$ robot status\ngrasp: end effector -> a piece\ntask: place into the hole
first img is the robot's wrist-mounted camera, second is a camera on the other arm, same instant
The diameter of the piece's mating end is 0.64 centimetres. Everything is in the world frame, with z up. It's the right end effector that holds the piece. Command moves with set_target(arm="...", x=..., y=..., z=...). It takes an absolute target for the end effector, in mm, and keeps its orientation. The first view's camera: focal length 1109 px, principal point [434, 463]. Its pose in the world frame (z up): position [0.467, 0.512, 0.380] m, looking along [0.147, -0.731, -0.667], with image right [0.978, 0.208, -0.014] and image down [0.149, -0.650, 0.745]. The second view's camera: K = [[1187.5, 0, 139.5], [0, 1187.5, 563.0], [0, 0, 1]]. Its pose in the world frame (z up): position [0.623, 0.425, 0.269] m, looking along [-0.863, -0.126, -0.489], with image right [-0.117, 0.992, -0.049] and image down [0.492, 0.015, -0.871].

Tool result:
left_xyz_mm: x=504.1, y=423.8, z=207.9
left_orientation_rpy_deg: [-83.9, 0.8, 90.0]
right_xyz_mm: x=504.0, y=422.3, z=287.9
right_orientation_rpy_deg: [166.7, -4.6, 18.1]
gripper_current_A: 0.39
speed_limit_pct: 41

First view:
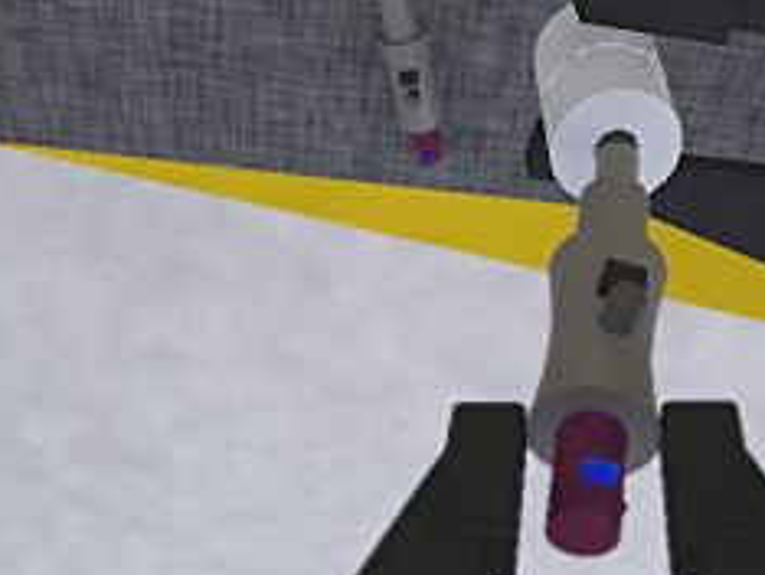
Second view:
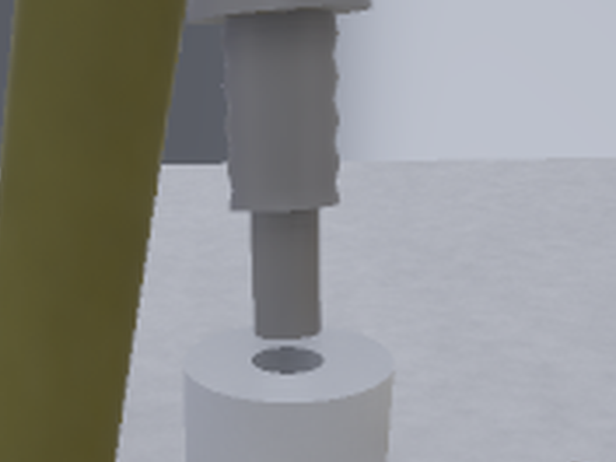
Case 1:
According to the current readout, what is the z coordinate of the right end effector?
287.9 mm
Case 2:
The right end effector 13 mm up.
set_target(arm="right", x=504.0, y=422.3, z=300.9)
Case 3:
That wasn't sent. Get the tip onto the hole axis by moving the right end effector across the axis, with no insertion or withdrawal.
set_target(arm="right", x=504.0, y=422.4, z=287.9)
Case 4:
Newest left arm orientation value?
[-83.9, 0.8, 90.0]
